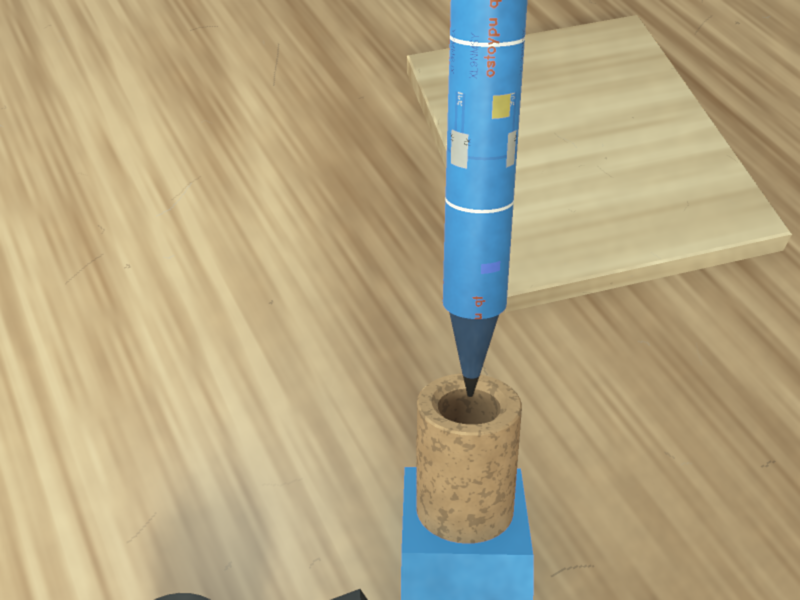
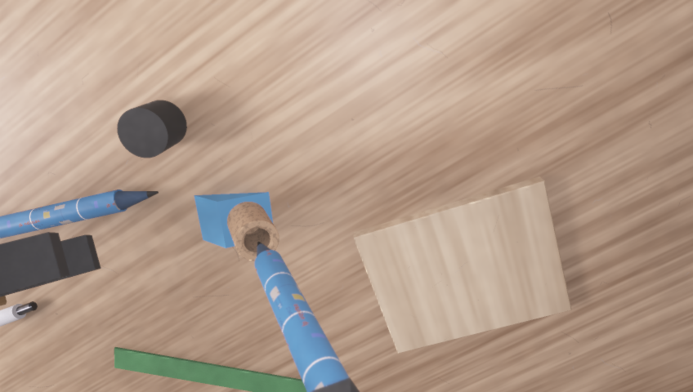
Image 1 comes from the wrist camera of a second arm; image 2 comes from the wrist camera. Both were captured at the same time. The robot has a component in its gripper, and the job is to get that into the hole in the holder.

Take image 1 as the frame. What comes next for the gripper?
It's lined up and straight, so guide it straight in.
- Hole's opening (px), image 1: (469, 401)
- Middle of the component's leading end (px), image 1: (470, 395)
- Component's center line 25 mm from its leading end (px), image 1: (475, 283)
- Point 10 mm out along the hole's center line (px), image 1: (471, 358)
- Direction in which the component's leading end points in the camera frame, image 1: [0.00, 0.87, 0.48]
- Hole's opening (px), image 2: (257, 241)
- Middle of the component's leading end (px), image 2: (258, 242)
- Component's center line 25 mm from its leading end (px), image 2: (270, 266)
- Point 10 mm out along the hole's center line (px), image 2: (262, 250)
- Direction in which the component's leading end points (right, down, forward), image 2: [-0.37, -0.31, 0.87]
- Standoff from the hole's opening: 1.4 mm
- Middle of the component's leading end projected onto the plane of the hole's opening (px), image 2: (258, 241)
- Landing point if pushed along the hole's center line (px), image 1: (469, 400)
